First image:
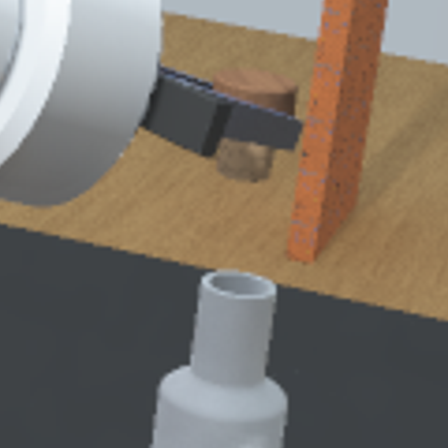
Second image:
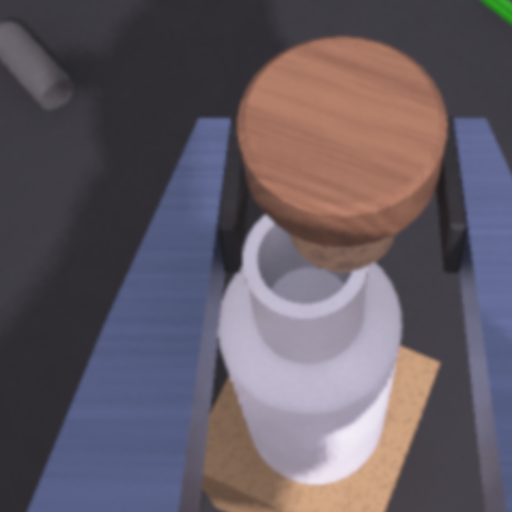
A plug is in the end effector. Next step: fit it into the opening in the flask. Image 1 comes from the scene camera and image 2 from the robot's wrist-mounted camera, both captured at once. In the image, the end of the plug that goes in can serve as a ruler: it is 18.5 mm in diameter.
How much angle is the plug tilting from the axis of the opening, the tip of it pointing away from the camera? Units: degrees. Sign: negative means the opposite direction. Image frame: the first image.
-1
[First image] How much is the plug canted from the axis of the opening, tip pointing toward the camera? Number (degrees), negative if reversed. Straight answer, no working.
1
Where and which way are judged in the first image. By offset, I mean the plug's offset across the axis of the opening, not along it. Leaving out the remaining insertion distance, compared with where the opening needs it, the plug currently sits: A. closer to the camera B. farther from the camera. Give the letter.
A
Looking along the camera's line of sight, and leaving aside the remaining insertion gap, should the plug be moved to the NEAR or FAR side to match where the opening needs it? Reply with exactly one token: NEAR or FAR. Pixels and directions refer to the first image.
FAR
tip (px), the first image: (243, 173)
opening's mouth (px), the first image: (239, 284)
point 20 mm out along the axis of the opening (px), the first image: (247, 225)
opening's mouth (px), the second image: (305, 257)
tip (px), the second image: (342, 220)
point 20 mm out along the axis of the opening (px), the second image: (303, 214)
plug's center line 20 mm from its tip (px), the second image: (342, 156)
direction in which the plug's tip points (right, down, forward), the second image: [0.00, 0.51, 0.86]
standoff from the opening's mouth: 40.4 mm
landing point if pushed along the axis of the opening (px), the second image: (340, 309)
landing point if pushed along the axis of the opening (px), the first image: (225, 296)
